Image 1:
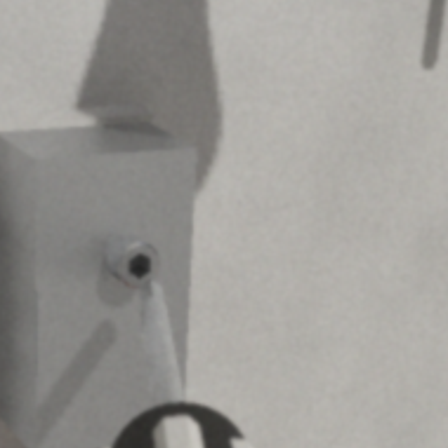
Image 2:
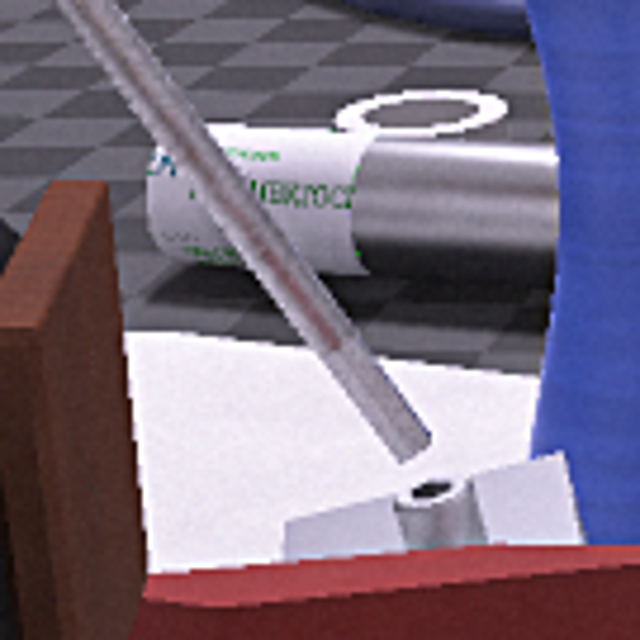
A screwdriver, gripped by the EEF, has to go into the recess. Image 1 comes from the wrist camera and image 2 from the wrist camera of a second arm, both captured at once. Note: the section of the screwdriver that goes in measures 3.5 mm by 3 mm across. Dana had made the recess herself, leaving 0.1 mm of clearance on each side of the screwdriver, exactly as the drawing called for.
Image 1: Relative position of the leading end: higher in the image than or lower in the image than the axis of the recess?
lower

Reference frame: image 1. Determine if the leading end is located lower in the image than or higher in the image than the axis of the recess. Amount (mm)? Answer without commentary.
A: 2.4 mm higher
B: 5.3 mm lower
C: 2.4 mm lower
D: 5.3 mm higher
C

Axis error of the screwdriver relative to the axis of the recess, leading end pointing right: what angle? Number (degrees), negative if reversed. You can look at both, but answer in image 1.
21

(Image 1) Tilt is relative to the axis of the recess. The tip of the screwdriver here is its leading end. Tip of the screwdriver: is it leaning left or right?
Right.

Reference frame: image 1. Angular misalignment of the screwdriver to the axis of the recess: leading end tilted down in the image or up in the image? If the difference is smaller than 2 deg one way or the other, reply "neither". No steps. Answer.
down
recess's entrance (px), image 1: [139, 266]
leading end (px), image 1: [150, 292]
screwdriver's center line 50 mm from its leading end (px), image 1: [167, 397]
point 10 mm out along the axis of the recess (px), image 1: [168, 286]
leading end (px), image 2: [416, 451]
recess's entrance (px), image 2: [431, 489]
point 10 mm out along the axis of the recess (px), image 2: [398, 369]
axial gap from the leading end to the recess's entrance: 4.2 mm
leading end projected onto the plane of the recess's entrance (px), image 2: [431, 502]
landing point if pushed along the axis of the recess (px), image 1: [138, 283]

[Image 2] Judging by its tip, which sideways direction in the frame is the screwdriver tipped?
Right

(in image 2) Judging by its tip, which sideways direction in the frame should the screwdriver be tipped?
Left
